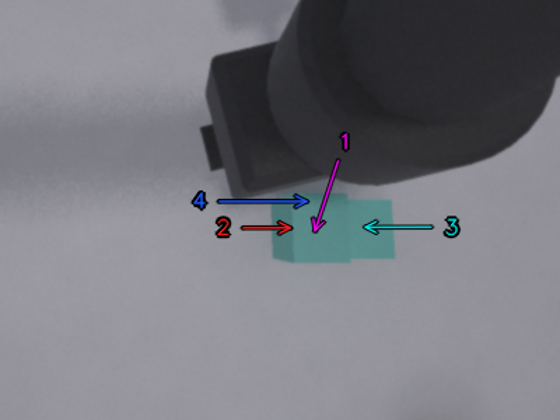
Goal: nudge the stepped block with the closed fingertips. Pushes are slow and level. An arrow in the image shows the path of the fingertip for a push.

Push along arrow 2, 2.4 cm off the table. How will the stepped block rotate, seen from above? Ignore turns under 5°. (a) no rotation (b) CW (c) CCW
a
